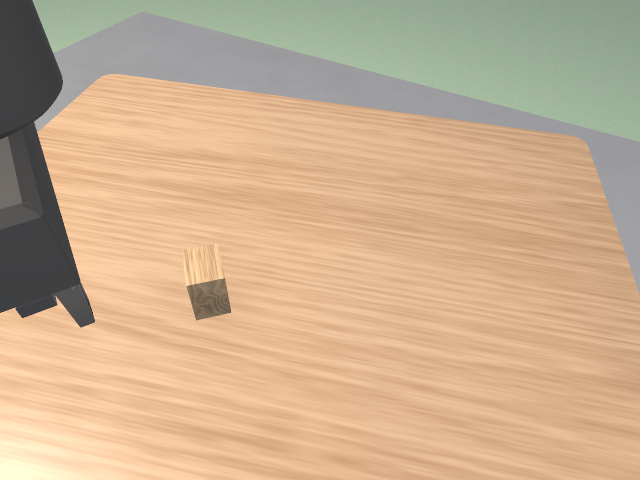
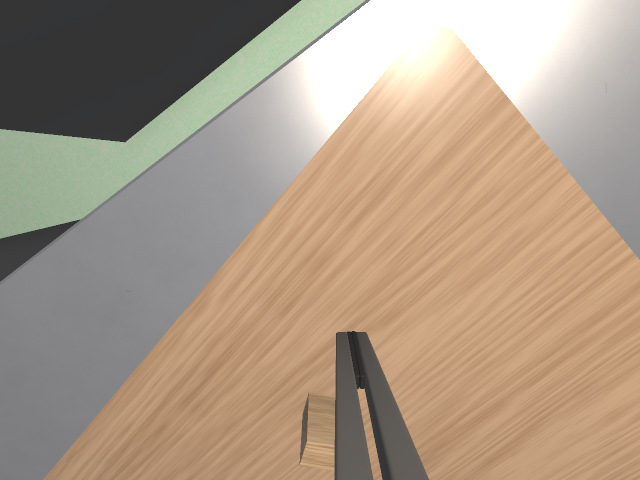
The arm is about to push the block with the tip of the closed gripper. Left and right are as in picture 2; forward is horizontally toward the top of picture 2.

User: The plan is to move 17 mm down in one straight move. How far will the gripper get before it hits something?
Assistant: About 11 mm

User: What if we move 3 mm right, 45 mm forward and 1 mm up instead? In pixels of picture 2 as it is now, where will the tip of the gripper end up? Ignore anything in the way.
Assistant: (360, 265)

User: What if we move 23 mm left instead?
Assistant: (311, 336)

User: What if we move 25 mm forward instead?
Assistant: (352, 297)
